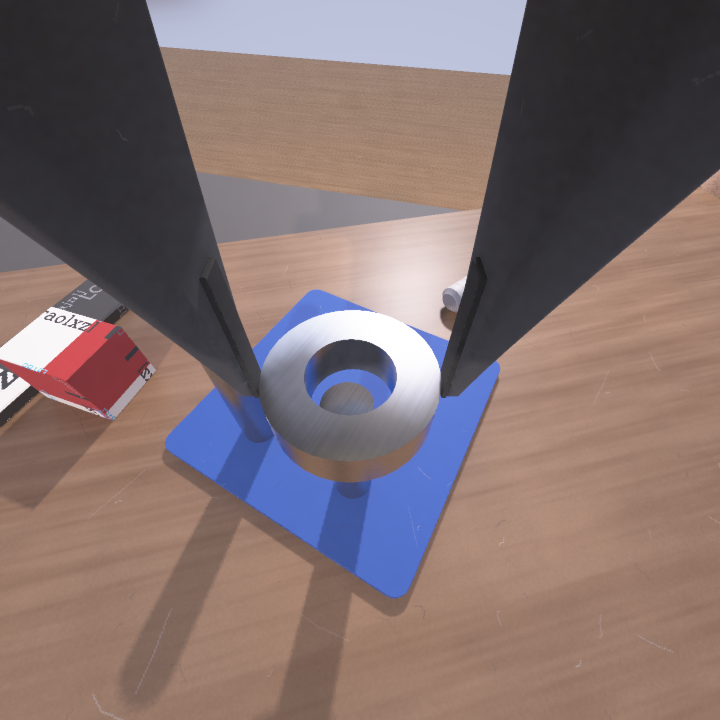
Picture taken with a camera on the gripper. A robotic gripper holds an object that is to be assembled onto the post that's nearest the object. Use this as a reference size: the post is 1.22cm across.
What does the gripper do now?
It's lined up and straight, so push it straight on.
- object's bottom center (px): (352, 402)
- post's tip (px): (346, 404)
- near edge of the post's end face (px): (348, 429)
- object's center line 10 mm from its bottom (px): (350, 376)
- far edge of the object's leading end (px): (347, 341)
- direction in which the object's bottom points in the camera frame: [0.00, 0.60, 0.80]
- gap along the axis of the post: 2.1 mm
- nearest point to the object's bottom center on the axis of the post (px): (346, 399)
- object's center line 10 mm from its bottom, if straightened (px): (350, 376)
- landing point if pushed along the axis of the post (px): (352, 407)
